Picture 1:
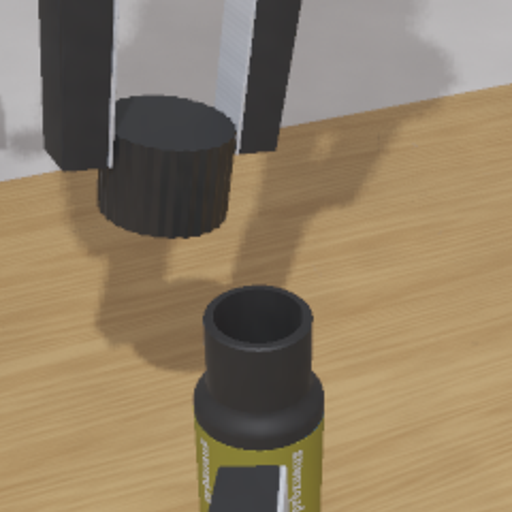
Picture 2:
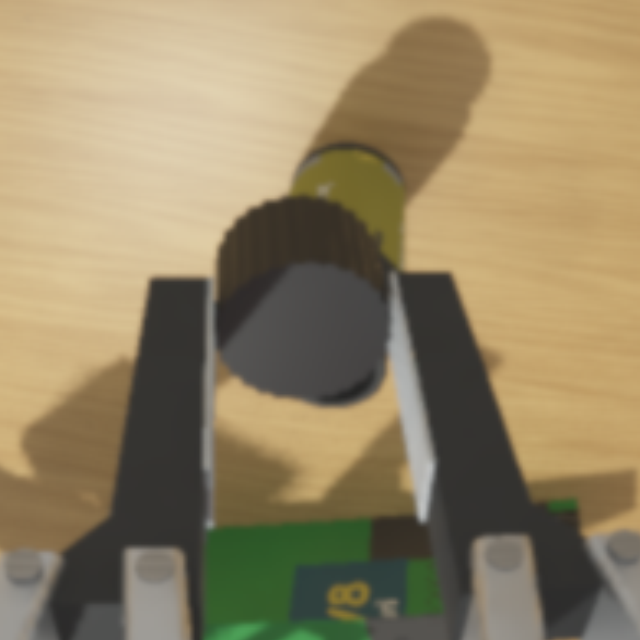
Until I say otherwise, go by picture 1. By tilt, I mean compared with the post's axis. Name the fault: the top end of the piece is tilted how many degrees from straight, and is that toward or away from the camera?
4 degrees away from the camera
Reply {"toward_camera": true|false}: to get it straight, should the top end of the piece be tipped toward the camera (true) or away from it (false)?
{"toward_camera": true}
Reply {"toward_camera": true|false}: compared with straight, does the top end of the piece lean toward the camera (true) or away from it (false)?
{"toward_camera": false}
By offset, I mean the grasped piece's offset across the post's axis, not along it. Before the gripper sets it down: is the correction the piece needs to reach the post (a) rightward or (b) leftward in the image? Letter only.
a
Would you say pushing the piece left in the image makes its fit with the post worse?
Yes
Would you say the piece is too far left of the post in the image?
Yes
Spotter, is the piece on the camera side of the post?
No
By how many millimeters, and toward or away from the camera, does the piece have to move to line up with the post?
27 mm toward the camera.
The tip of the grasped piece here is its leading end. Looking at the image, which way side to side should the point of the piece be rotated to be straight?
Right
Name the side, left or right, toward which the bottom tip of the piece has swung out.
left
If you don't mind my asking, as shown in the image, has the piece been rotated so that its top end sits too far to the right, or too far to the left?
Its top end sits 7° too far to the right.
